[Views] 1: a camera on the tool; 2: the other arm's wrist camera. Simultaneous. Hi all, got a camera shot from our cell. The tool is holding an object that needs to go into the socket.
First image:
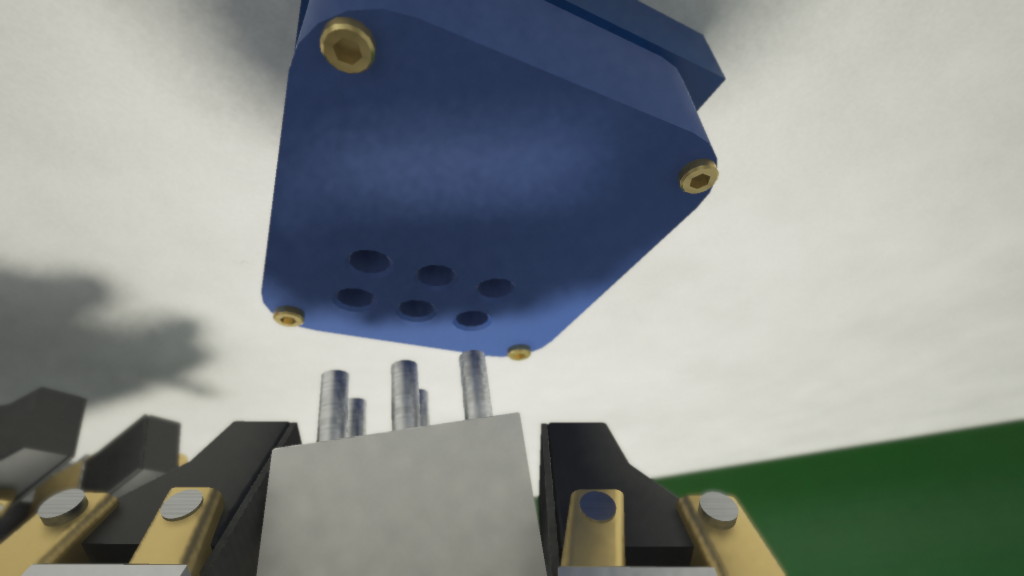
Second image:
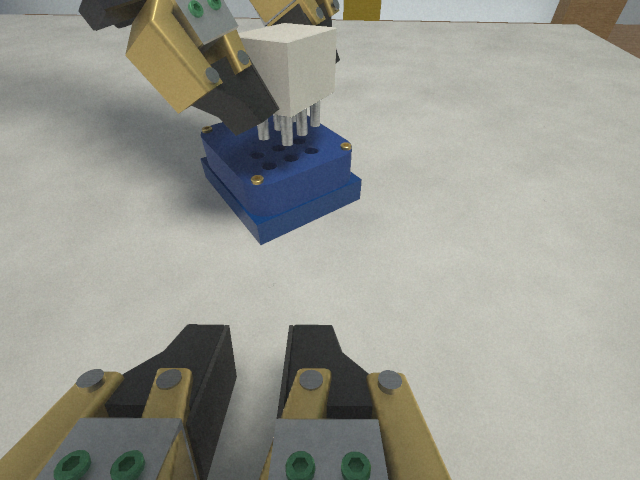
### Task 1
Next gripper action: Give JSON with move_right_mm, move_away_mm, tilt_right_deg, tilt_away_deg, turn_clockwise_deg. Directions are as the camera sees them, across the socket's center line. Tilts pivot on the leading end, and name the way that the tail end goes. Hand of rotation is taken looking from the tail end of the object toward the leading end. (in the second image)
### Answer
{"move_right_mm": -3.6, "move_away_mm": 6.8, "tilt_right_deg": -1, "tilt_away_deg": -4, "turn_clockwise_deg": 27}

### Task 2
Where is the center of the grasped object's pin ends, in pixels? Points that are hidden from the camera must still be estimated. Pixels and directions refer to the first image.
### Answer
(410, 380)

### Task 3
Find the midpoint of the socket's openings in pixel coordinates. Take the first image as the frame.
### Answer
(425, 295)

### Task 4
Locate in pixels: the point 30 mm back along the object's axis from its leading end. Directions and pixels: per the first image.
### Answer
(416, 559)

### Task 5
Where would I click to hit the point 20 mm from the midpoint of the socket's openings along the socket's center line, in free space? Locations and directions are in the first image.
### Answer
(422, 394)

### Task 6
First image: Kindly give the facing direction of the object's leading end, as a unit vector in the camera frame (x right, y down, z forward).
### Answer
[-0.15, -0.81, 0.57]

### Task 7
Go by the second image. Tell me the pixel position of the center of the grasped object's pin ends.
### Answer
(290, 131)

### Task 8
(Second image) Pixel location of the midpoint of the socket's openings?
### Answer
(284, 152)

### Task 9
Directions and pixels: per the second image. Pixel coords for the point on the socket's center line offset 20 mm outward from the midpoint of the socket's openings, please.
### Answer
(280, 112)

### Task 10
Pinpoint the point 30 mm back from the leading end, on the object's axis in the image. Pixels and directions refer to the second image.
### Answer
(286, 56)

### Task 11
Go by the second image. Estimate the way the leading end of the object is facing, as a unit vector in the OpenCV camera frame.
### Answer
[-0.01, 0.76, 0.65]

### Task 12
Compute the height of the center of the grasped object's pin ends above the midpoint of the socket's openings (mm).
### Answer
14.1 mm

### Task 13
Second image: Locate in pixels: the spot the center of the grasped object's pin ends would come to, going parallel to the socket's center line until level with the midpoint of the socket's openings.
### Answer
(292, 158)

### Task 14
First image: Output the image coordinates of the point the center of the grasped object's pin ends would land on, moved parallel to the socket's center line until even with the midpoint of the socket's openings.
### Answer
(413, 315)
